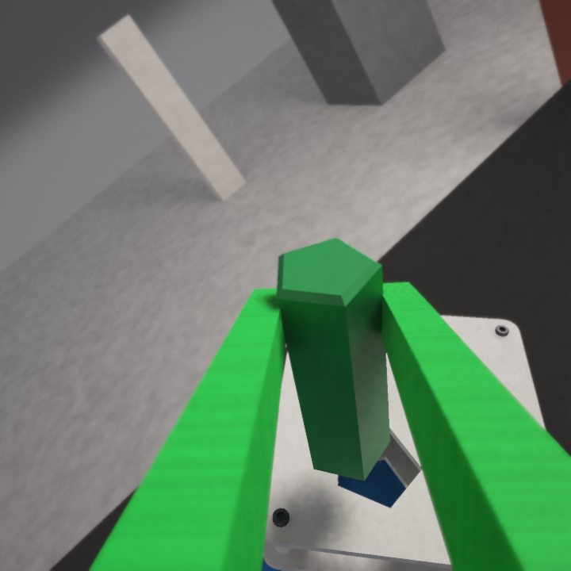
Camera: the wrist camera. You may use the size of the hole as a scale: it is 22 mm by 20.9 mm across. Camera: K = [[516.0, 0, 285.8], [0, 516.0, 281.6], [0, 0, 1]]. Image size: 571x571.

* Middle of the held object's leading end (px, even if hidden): (347, 447)
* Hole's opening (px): (375, 463)
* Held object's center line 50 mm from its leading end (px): (325, 283)
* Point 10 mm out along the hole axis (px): (378, 442)
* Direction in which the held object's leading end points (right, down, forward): [0.15, 0.77, 0.62]
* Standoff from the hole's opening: 12.9 mm
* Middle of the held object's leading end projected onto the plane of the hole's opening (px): (345, 474)

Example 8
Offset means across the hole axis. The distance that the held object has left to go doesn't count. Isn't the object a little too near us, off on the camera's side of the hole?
Yes

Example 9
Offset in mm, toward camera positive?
4.2 mm

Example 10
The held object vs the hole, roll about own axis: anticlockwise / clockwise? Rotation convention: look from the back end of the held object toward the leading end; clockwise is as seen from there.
Anticlockwise

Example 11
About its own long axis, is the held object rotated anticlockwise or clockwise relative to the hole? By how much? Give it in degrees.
Anticlockwise, 7 degrees

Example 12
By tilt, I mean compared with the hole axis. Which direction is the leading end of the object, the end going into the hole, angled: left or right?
right

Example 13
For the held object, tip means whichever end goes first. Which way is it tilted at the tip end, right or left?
right

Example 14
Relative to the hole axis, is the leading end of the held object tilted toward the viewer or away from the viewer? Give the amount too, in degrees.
Toward, 1 degree

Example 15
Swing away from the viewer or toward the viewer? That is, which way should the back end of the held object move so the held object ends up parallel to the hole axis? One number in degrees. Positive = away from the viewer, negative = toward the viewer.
-1

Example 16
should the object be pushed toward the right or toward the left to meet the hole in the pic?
toward the right

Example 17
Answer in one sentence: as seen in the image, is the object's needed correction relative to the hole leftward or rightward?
Its needed correction is rightward.
